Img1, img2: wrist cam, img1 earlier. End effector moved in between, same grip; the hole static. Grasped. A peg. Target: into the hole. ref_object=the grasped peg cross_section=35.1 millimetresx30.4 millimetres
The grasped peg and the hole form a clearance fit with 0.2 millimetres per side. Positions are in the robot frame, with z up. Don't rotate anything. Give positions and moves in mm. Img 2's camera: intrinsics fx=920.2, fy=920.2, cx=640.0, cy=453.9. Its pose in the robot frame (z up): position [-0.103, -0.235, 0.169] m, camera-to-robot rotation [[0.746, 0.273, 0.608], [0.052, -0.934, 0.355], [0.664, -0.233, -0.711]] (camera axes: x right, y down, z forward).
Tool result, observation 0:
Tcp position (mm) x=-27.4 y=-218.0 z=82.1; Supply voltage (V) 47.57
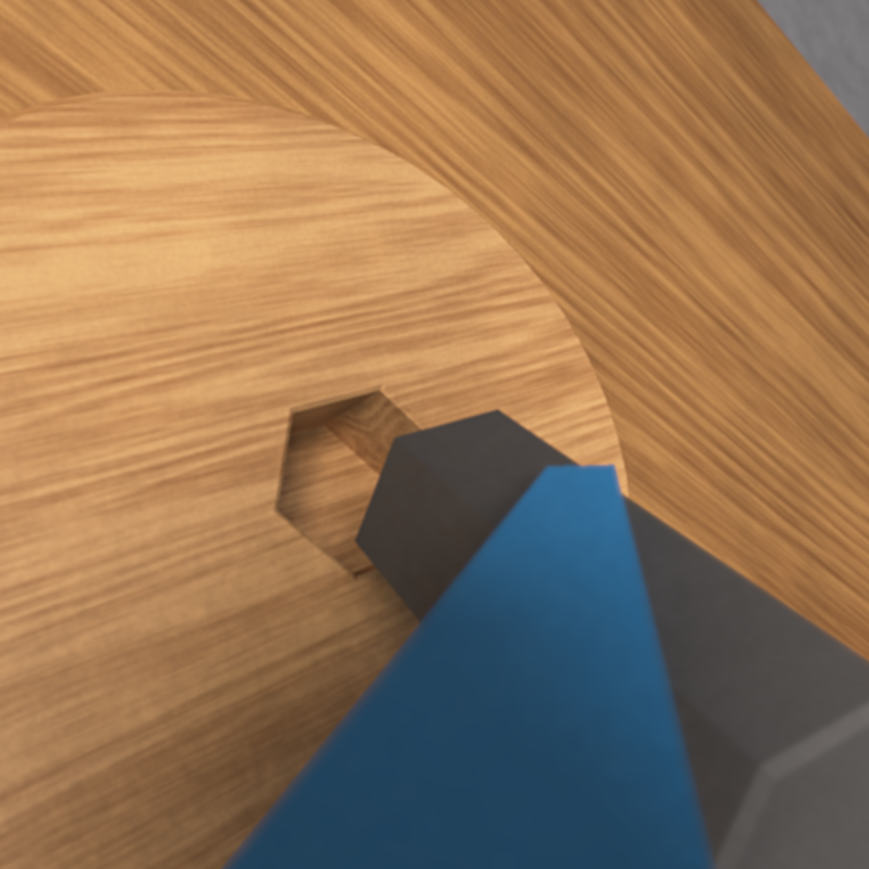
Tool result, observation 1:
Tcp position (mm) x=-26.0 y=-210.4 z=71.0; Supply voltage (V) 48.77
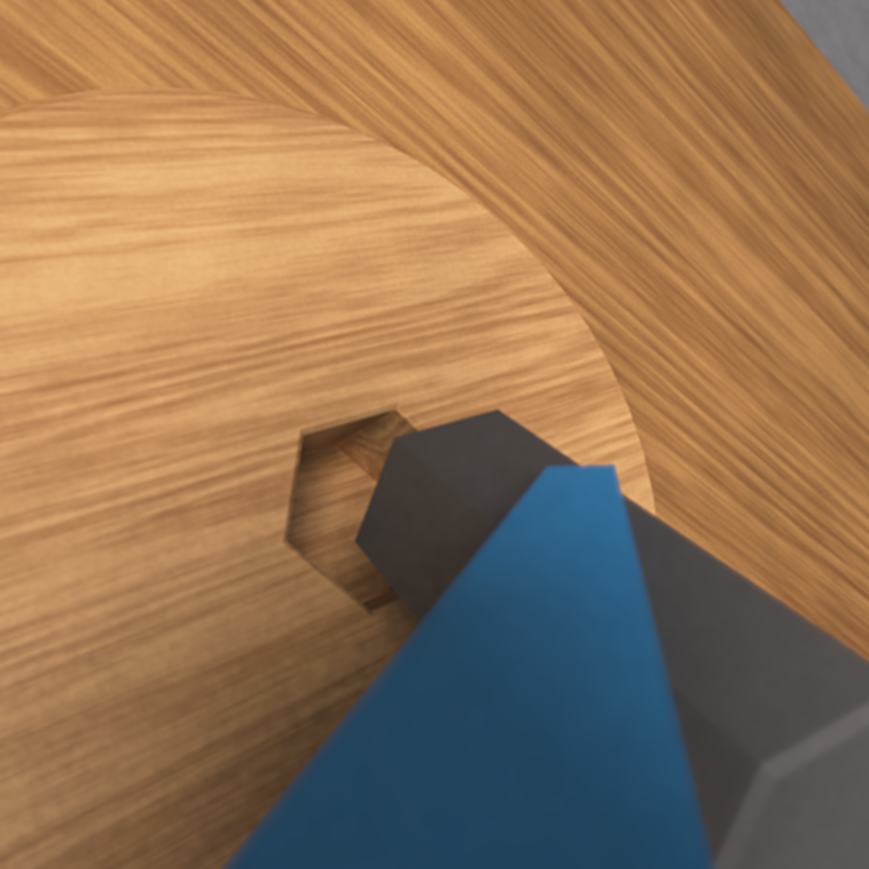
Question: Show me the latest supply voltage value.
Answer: 48.77 V
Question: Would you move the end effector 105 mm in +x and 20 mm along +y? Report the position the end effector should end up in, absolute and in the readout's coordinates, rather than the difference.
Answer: x=79.0 y=-190.4 z=71.0
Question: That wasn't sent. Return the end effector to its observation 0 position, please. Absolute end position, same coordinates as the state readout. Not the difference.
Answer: x=-27.4 y=-218.0 z=82.1
